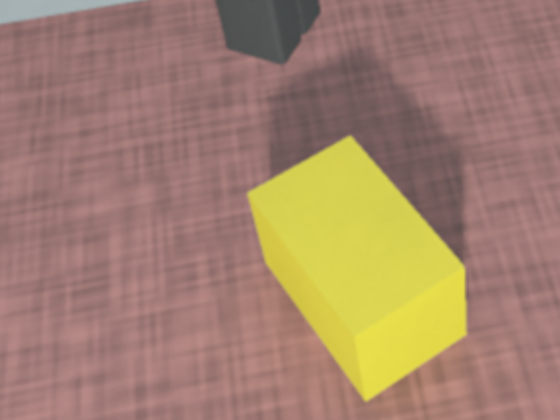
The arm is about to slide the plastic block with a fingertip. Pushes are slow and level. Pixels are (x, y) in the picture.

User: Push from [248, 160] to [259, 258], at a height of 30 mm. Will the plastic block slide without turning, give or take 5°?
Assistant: No.
